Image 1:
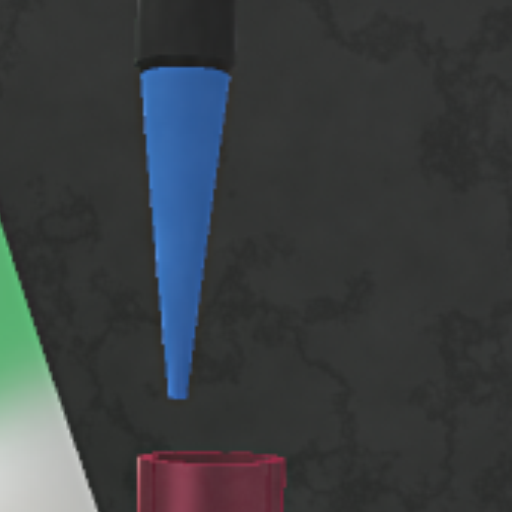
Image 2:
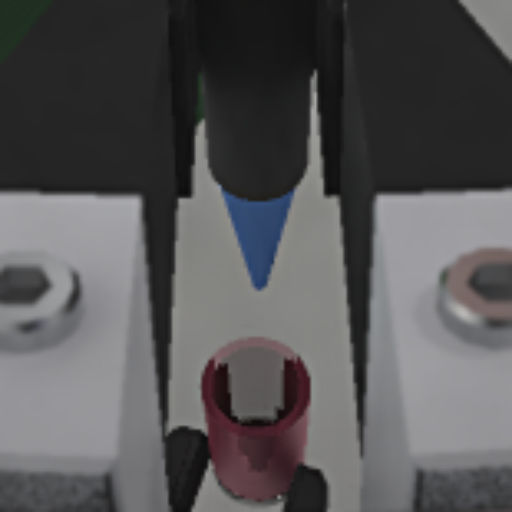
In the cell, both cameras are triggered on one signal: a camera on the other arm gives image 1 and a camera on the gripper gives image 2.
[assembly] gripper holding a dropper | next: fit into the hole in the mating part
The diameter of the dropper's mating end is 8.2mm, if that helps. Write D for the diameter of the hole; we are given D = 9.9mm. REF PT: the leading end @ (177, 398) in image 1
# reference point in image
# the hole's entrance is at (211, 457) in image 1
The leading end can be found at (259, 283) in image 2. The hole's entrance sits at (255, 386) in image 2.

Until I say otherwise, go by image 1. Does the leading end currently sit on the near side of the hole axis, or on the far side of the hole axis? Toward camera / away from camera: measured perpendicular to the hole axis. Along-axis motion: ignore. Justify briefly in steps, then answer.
Image 1: leading end at (177, 398), hole at (211, 457)
Image 2: leading end at (259, 283), hole at (255, 386)
Let g be the gap along the axis, d the offset away from image 1's camera, and s the offset to the right in image 1
s ≈ -3.0 mm
In image 1 it looks 5.4 mm out along the axis: 1.0 g + 0.09 d = 5.4
In image 2 it looks 11.9 mm out along the axis: 0.31 g + 0.89 d - 0.33 s = 11.9
Solving: g = 4.4 mm, d = 10.7 mm
Answer: Far side
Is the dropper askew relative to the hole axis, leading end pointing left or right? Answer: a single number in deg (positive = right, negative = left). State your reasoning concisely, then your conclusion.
Leading end at (177, 398)
30 mm back along its center line: (185, 76)
If it were straight, that would be at (185, 76)
The difference has a component of 0.0 px right
At about 10.82 px/mm, that's 0.0 / 10.82 = 0.0 mm
Its back end leans asin(0.0 / 30) = 0° that way
Answer: 0
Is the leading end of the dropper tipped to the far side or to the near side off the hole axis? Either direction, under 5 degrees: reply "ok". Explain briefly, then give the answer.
Leading end at (177, 398)
30 mm back along its center line: (185, 76)
If it were straight, that would be at (185, 76)
The difference has a component of 0.0 px to the far side
At about 2.32 px/mm, that's 0.0 / 2.32 = 0.0 mm
Its back end leans asin(0.0 / 30) = 0° that way
Answer: ok
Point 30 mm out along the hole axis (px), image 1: (219, 101)
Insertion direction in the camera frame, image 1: [-0.02, 0.99, 0.14]
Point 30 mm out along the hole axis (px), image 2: (252, 288)
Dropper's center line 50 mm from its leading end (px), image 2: (256, 48)
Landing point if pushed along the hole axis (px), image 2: (260, 298)
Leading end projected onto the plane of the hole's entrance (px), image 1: (176, 446)
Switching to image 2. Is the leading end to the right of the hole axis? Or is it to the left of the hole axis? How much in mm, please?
Right, 0.7 mm
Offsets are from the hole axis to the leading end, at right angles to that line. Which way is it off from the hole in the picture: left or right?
Right
